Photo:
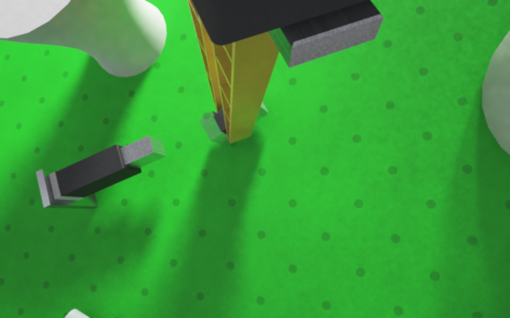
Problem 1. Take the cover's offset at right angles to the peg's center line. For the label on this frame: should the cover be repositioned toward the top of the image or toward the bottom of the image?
Top
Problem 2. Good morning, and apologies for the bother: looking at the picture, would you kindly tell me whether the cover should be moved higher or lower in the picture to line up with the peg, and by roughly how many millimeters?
Higher, by 4.7 mm
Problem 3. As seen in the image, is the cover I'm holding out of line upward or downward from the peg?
downward
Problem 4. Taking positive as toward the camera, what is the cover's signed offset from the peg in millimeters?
-9.8 mm
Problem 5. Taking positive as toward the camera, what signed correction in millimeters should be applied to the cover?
+9.8 mm
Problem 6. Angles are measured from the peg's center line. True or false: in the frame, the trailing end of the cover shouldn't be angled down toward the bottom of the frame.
False
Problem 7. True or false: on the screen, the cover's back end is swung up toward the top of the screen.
True
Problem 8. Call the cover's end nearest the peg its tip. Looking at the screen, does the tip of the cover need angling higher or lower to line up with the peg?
Higher
